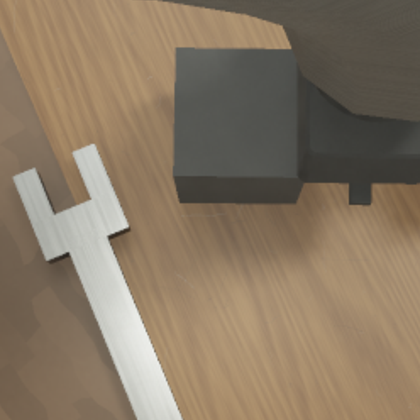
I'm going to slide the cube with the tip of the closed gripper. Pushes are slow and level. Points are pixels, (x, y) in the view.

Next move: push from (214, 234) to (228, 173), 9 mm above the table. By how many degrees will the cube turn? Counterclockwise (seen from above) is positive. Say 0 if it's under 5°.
0

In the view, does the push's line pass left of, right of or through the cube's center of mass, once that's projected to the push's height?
Through it

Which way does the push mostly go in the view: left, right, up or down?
up
